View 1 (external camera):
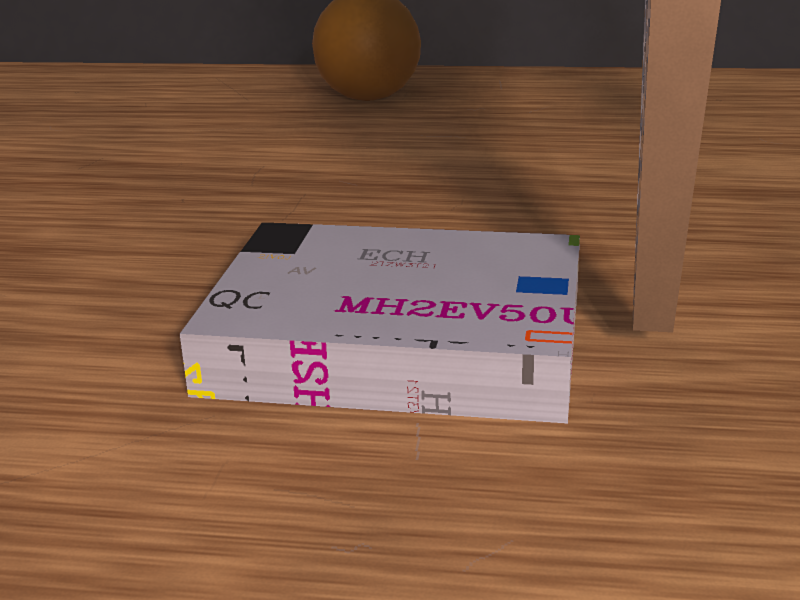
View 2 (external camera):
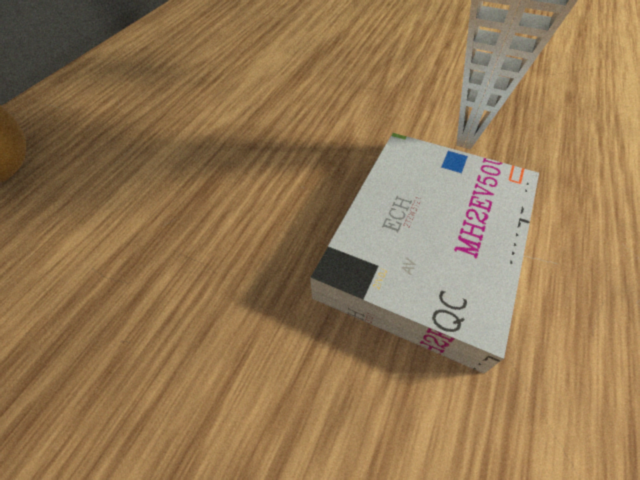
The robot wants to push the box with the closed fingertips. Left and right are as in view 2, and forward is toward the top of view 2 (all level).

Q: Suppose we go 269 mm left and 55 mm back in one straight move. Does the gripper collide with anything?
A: Yes
